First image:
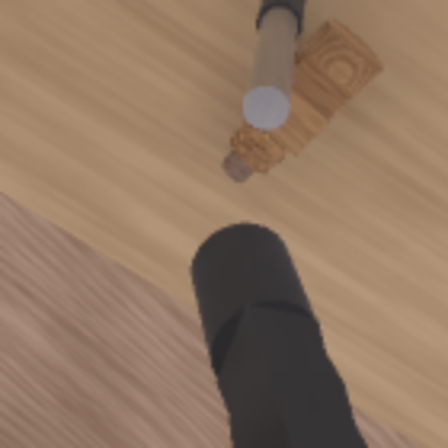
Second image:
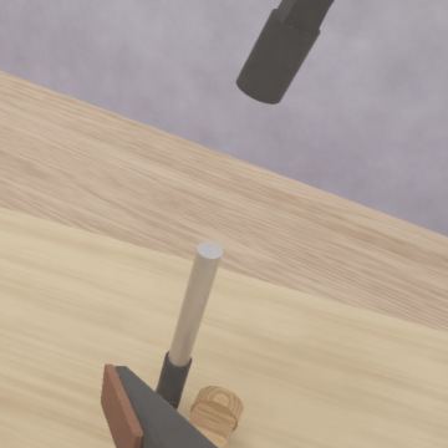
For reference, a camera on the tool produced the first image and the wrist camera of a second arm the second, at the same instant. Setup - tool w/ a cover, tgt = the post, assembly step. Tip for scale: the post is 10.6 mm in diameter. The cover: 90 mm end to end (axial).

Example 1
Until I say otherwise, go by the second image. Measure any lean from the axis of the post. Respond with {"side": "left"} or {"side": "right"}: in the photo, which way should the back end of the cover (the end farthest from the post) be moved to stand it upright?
{"side": "left"}
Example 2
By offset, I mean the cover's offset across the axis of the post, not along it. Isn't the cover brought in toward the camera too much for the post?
Yes
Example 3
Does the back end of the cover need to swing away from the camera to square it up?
No
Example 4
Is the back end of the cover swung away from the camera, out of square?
Yes
